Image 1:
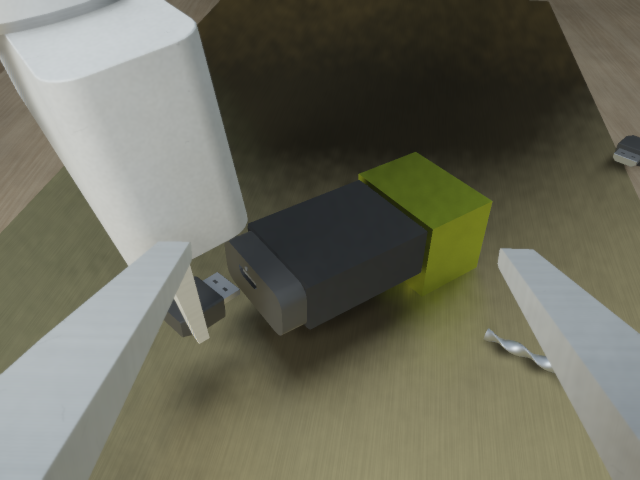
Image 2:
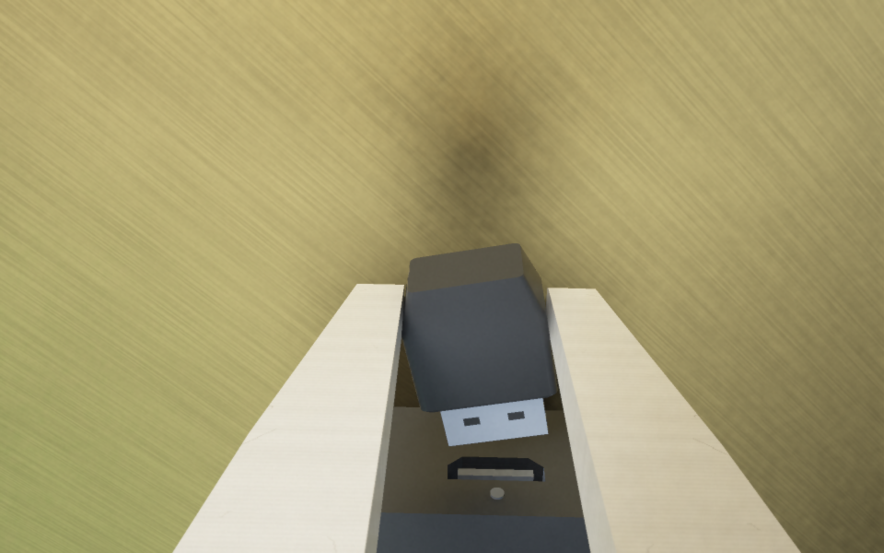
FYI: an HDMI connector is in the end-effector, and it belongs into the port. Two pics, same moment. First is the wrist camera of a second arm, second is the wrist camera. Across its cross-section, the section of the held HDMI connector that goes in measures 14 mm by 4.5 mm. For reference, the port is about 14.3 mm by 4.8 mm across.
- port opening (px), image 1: x=247, y=277
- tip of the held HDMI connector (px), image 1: x=229, y=284
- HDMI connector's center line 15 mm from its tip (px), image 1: x=198, y=303
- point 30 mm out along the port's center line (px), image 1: x=178, y=308
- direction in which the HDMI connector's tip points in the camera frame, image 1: [0.69, -0.44, 0.57]
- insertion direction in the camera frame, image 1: [0.82, -0.36, 0.44]
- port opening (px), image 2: x=495, y=468
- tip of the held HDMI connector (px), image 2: x=497, y=430
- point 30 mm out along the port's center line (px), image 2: x=506, y=298
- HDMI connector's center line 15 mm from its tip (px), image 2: x=481, y=347
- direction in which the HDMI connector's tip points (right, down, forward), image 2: [0.18, 0.83, 0.53]
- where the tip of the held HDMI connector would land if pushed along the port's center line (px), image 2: x=495, y=473
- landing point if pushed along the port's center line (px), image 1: x=247, y=276

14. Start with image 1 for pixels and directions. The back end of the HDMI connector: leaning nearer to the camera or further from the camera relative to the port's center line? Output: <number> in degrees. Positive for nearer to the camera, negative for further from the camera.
+9

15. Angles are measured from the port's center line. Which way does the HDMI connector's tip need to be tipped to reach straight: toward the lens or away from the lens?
Toward the lens, by 9°.

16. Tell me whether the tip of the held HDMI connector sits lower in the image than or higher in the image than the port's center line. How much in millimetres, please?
1 mm higher

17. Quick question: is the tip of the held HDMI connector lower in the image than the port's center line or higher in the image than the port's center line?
higher

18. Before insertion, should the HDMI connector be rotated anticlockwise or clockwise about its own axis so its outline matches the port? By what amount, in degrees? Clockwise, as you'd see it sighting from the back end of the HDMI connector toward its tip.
0°

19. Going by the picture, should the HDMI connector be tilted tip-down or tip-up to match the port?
tip-down

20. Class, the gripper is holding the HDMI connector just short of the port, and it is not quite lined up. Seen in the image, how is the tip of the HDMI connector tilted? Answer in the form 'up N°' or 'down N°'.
up 7°

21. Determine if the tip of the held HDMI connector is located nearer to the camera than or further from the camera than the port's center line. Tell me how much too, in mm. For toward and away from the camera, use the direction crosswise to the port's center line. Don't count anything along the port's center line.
1 mm nearer

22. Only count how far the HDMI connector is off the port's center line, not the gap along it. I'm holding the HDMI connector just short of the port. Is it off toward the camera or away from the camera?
It's off toward the camera.
